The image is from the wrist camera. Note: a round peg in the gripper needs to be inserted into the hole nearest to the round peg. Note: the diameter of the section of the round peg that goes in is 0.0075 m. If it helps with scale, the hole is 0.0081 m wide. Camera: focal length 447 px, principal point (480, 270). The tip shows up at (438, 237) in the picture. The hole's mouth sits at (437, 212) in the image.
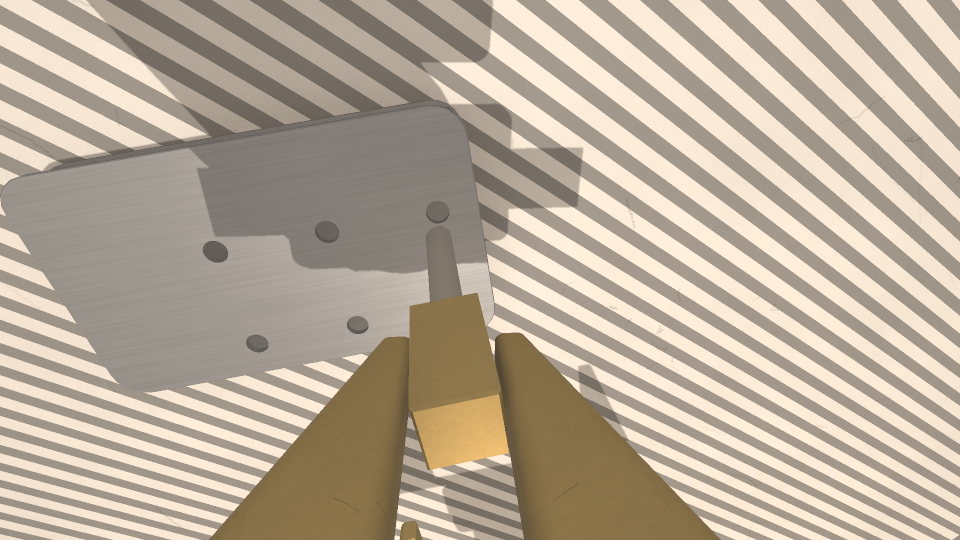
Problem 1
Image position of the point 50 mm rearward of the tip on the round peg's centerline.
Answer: (451, 337)
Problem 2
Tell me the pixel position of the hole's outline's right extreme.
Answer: (449, 211)
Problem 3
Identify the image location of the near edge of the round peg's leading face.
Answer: (438, 227)
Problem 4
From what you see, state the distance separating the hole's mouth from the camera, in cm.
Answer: 15.6 cm
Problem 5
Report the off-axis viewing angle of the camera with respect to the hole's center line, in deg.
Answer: 18°
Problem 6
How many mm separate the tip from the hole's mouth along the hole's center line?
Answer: 23.4 mm
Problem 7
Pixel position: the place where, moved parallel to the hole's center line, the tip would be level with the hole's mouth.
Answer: (437, 212)
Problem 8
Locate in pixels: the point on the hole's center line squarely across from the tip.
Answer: (438, 236)
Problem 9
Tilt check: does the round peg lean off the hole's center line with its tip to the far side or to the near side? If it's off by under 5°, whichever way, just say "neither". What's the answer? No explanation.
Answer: neither
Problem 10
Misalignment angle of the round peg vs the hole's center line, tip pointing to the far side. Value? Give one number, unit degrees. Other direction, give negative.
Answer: -2
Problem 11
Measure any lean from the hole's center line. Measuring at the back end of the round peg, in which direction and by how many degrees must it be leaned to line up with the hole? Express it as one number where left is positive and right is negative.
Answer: +2°
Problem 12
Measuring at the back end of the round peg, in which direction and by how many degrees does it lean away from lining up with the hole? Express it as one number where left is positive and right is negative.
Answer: -2°
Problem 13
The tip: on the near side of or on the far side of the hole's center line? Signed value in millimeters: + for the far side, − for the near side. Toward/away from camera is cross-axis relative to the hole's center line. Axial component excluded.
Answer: 0.1
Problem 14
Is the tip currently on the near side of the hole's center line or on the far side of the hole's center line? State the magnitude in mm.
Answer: Far side, 0.1 mm
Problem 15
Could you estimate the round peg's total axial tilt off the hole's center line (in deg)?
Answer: 3°
